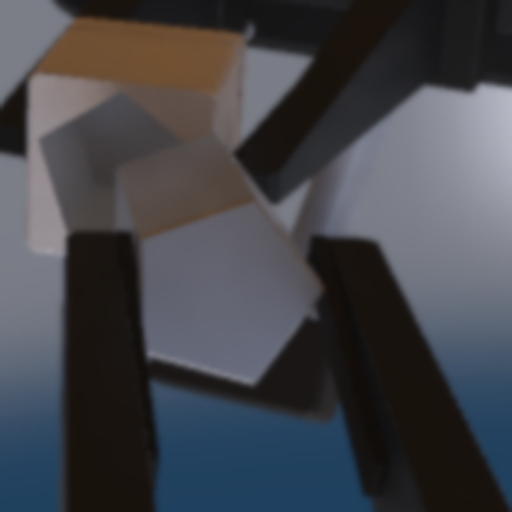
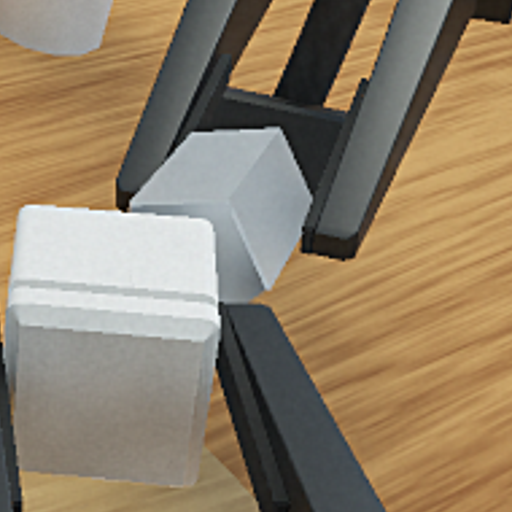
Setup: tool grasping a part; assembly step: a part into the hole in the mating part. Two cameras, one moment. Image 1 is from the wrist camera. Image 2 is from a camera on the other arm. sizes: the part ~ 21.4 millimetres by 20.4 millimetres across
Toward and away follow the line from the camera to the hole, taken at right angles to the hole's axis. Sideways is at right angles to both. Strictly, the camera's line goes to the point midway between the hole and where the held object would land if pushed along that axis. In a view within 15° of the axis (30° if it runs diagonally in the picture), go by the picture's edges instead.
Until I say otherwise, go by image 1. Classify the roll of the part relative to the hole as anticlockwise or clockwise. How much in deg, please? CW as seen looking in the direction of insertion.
14° clockwise
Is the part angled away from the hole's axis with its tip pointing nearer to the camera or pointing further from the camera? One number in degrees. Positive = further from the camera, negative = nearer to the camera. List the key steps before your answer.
Tip at (187, 214)
30 mm back along its center line: (217, 282)
If it were straight, that would be at (136, 323)
The difference has a component of 65.7 px nearer to the camera
At about 7.8 px/mm, that's 65.7 / 7.8 = 8.4 mm
Its rear end leans asin(8.4 / 30) = 16° that way, so its tip points further from the camera
Answer: 16
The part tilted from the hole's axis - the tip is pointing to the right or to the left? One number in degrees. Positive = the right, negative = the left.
-11
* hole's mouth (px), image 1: (118, 173)
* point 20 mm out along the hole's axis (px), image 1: (81, 238)
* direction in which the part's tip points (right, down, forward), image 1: [0.00, -0.22, 0.98]
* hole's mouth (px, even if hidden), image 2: (107, 293)
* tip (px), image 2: (185, 266)
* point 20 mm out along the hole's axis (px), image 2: (110, 212)
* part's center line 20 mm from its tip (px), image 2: (220, 217)
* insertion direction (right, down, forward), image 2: [-0.15, 0.53, -0.83]
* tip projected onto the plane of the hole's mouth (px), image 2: (186, 283)
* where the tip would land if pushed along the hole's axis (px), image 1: (193, 202)
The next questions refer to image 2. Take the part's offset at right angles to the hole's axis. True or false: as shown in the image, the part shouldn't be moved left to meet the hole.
False
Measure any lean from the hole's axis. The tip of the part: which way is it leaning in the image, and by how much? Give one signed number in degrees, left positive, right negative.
15°
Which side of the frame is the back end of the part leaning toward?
Right
